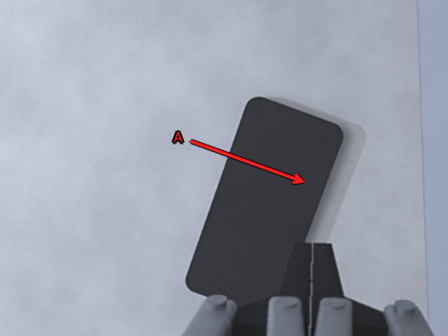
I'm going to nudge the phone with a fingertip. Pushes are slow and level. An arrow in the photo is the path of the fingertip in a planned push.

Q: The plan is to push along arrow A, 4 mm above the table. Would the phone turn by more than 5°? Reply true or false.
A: true

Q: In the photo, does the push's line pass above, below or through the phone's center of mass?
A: Above it

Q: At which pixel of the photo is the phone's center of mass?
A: (263, 208)

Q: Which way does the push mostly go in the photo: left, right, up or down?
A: right

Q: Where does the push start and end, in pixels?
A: From (191, 141) to (301, 181)
